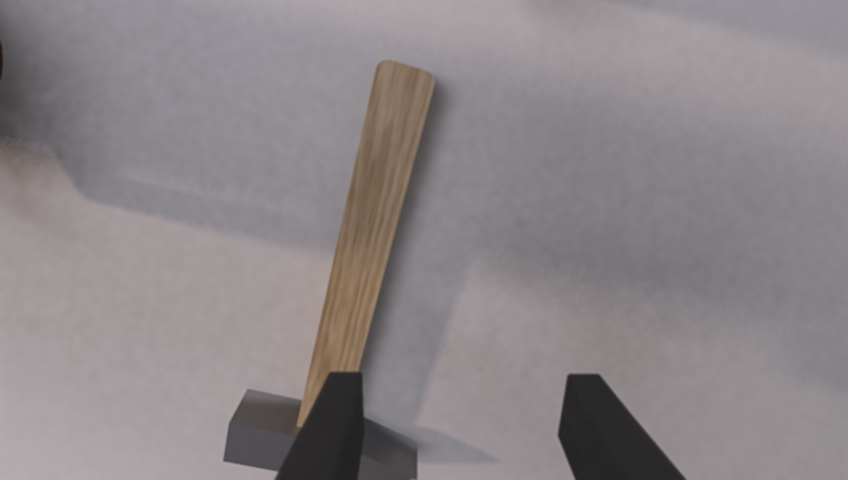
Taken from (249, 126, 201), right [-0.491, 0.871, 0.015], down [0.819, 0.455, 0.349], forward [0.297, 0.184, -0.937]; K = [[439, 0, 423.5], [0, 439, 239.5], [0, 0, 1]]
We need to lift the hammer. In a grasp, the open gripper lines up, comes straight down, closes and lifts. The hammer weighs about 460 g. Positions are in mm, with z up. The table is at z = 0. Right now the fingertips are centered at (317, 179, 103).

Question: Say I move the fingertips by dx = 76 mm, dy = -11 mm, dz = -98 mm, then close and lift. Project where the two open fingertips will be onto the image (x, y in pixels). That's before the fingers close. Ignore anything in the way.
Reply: (301, 367) and (404, 368)

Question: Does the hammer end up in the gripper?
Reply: Yes

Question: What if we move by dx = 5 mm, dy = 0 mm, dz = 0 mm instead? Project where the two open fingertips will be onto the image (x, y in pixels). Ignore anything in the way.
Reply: (355, 417) and (551, 418)

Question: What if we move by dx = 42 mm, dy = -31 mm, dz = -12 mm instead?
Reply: (219, 432) and (393, 433)

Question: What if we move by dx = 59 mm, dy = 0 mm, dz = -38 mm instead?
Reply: (307, 443) and (446, 444)

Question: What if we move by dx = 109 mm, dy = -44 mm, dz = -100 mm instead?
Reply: (221, 386) and (323, 387)

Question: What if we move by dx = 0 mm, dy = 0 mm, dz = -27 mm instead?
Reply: (372, 348) and (537, 349)

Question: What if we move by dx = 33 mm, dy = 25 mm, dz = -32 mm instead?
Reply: (393, 432) and (538, 432)

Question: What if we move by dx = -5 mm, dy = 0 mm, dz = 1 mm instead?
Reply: (372, 392) and (574, 393)
